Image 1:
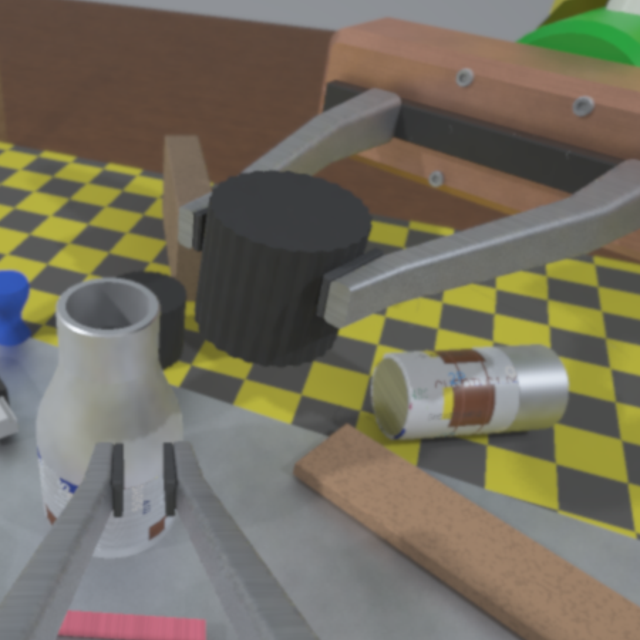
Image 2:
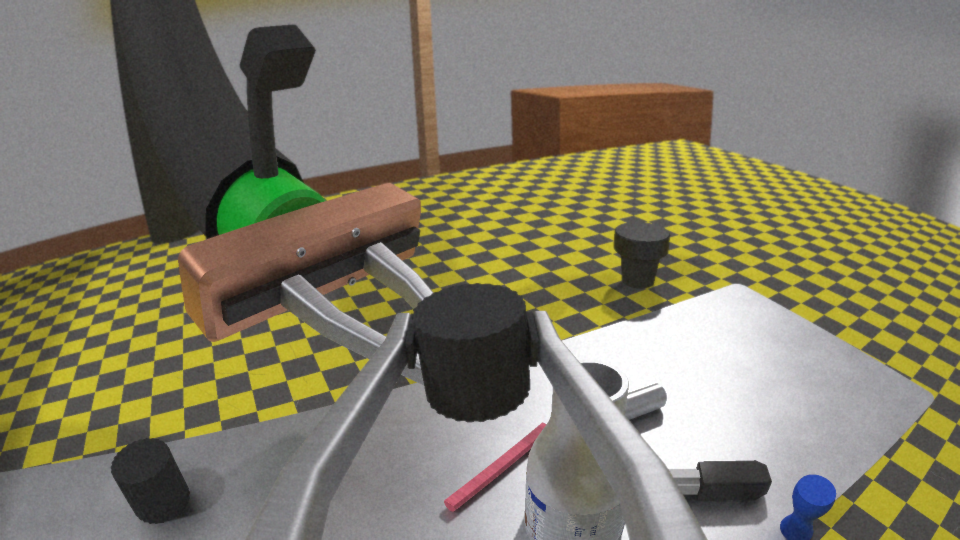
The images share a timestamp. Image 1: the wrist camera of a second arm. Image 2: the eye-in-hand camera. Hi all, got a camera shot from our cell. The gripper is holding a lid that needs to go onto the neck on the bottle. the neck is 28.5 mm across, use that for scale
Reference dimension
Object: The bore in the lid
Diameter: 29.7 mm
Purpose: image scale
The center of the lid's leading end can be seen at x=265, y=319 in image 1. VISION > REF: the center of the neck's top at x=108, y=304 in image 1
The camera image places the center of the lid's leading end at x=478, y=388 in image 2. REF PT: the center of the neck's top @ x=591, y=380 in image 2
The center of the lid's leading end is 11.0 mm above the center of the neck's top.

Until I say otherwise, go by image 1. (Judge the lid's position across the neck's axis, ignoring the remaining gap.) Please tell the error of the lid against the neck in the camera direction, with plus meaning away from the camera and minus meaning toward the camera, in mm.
-18.5 mm
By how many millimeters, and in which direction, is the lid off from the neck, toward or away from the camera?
18.5 mm toward the camera
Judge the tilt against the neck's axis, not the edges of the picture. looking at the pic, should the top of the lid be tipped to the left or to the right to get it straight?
left
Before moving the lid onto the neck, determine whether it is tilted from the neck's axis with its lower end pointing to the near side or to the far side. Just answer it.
far side
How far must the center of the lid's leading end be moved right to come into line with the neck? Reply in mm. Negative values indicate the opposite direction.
-40.4
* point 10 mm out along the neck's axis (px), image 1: x=107, y=273
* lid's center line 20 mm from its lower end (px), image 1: x=281, y=248
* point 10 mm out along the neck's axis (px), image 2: x=593, y=357
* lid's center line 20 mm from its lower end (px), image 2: x=471, y=337
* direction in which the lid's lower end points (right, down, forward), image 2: [0.10, 0.91, 0.41]
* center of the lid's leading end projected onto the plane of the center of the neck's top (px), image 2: x=479, y=413
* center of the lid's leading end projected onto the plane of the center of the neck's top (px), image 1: x=259, y=355
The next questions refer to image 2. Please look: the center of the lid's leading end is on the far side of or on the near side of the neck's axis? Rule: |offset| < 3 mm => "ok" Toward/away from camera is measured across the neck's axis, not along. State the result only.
near side
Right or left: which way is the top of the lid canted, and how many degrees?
Left, 3 degrees
